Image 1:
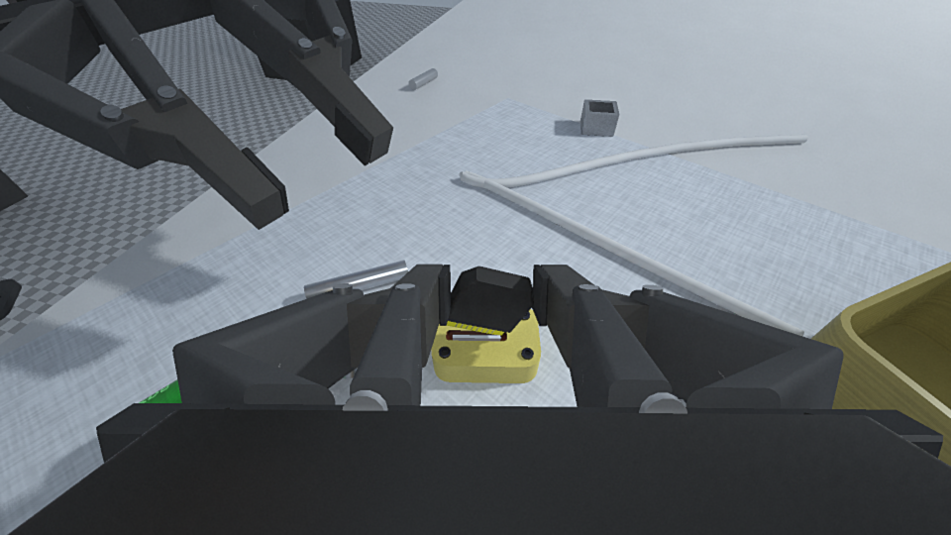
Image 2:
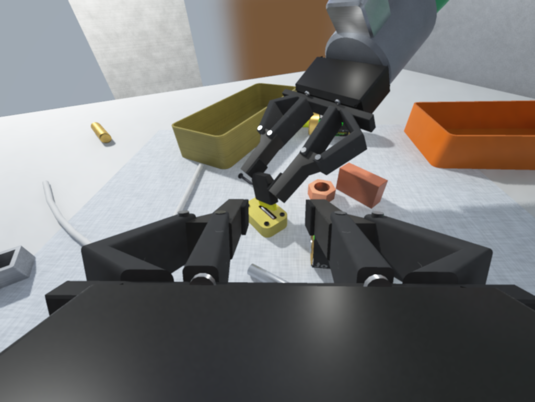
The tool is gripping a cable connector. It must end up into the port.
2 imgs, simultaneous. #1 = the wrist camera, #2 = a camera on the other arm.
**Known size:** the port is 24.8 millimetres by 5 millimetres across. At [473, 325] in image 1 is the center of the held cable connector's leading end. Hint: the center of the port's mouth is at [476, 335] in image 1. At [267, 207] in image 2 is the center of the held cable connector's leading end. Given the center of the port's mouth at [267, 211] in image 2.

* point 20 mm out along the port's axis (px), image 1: [476, 305]
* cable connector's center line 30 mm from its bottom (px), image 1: [501, 283]
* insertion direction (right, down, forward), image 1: [0.01, 0.69, 0.73]
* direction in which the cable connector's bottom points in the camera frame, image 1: [-0.32, 0.58, 0.75]
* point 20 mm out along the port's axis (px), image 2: [266, 195]
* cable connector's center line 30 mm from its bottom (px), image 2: [261, 176]
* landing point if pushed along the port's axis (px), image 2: [268, 212]
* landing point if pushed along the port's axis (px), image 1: [473, 335]
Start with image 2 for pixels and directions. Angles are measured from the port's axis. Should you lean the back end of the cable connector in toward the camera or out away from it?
toward
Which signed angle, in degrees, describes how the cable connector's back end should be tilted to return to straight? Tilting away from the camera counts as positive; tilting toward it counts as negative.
-19°
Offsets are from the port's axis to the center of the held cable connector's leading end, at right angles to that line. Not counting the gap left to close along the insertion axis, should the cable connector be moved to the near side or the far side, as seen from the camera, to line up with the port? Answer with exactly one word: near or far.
far
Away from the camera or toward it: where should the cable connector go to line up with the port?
Away from it
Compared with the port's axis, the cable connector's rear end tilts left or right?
left
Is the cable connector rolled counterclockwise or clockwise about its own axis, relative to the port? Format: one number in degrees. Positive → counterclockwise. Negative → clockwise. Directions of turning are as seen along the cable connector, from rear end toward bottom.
1
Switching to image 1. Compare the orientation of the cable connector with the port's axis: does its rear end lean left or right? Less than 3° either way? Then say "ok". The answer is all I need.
right
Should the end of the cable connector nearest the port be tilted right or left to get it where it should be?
right
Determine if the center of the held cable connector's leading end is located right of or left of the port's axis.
left
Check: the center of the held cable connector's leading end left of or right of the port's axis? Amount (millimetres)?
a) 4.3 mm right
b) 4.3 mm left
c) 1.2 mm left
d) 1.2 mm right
c
